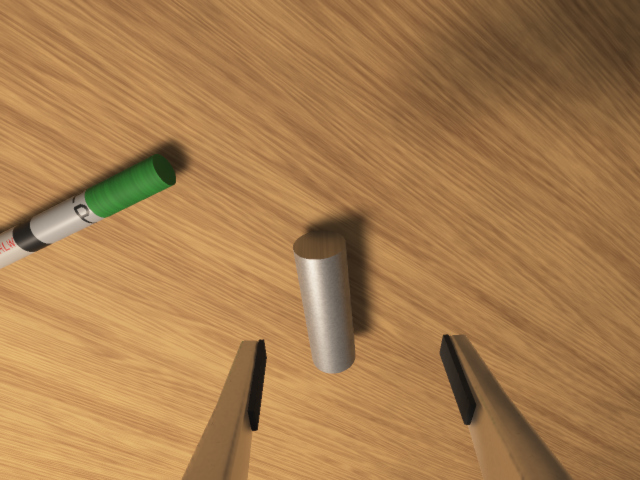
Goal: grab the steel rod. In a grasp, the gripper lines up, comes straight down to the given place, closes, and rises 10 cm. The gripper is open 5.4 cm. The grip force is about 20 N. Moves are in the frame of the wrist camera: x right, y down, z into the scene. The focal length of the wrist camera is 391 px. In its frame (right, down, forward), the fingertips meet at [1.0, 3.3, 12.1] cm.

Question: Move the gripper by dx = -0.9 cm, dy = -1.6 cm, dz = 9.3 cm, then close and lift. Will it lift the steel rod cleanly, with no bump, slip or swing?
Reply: Yes.

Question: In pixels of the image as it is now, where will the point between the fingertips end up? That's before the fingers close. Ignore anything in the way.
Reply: [322, 271]

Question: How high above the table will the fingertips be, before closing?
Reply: 1.2 cm
